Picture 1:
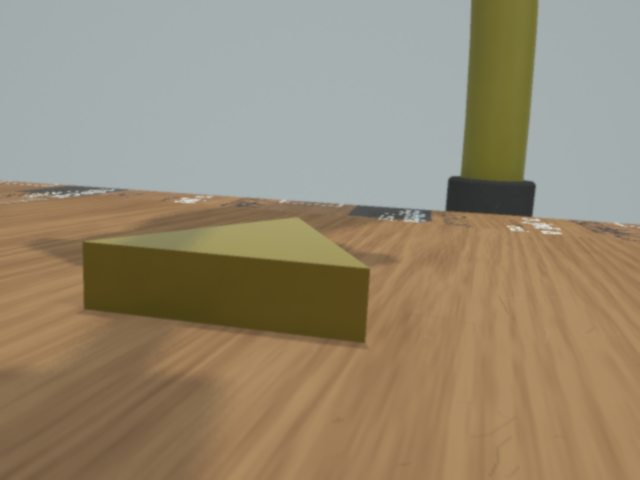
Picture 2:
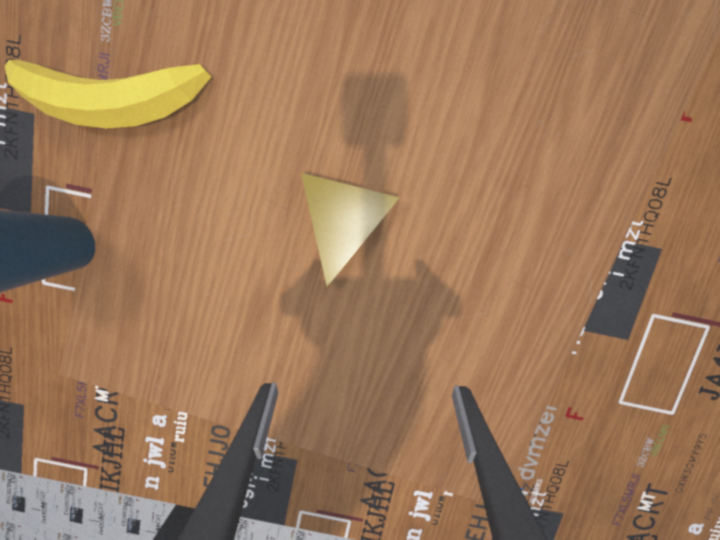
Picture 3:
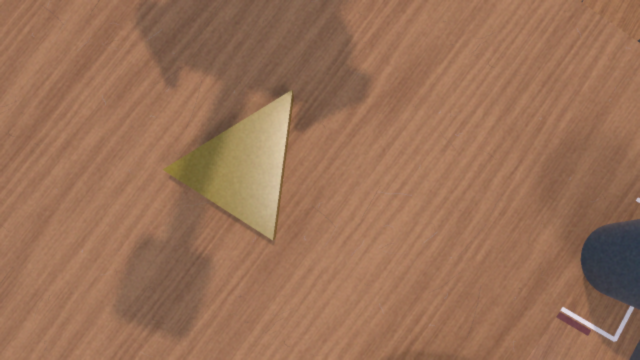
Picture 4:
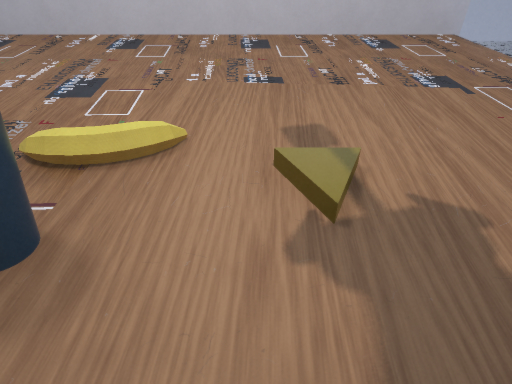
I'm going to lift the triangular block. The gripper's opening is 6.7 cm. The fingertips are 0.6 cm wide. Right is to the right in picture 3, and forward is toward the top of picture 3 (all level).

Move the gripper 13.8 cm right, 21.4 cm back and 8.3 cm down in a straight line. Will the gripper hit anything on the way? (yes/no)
no
